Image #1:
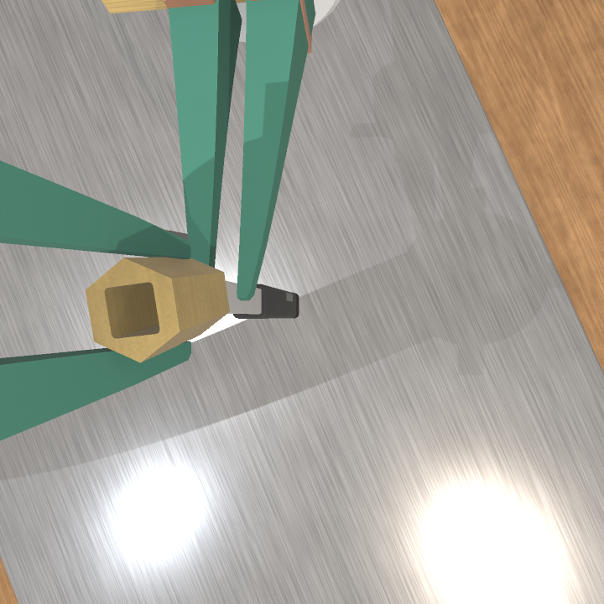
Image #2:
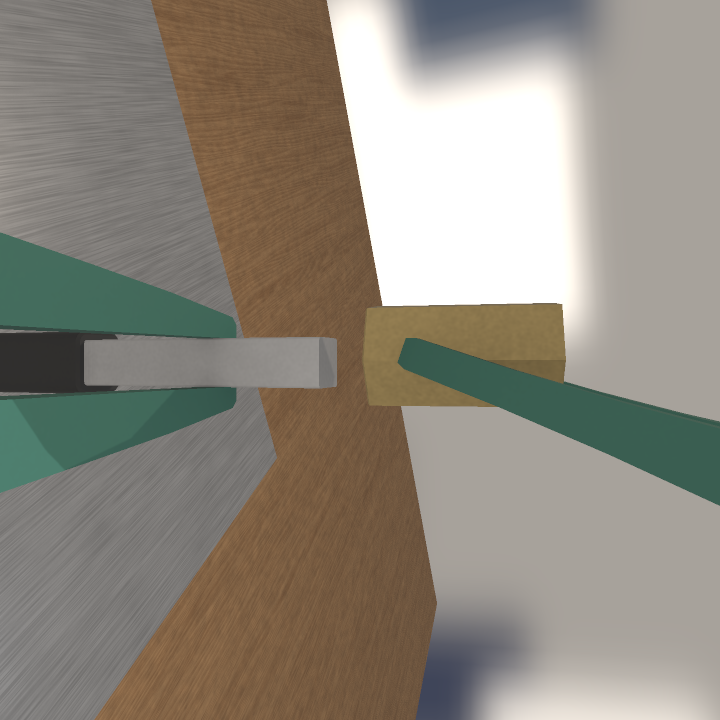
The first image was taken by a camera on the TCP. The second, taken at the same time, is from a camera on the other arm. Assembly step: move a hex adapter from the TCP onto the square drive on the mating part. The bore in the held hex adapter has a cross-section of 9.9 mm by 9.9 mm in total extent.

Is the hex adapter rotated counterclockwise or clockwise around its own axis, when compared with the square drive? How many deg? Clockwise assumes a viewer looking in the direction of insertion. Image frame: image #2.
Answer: counterclockwise, 7°
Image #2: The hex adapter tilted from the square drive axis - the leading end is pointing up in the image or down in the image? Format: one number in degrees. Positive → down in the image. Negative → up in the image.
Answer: 0
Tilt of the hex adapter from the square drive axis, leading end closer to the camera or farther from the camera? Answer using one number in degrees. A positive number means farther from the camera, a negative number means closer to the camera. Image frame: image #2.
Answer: -7
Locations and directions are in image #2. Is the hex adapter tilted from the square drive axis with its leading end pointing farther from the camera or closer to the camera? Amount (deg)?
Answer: closer, 7°
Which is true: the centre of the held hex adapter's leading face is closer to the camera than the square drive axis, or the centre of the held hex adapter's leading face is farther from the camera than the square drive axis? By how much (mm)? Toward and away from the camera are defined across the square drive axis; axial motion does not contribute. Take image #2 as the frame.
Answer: farther, 0.5 mm
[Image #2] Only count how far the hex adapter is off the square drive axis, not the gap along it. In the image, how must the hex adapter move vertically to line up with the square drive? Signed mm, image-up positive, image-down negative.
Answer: -1.6 mm
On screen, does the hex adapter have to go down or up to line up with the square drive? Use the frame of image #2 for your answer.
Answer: Down
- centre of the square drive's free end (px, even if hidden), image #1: (200,295)
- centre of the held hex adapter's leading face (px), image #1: (194,296)
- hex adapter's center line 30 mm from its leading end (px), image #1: (140,308)
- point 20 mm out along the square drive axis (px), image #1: (170,292)
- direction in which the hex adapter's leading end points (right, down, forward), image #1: [0.13, -0.10, 0.99]
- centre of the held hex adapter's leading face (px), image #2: (371,354)
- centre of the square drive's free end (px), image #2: (328,362)
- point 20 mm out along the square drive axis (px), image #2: (432,362)
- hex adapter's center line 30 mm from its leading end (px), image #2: (537,353)
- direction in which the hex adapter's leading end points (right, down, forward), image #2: [-0.98, 0.00, 0.18]
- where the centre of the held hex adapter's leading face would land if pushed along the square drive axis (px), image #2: (329,354)
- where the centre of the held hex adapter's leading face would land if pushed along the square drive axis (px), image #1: (205,297)
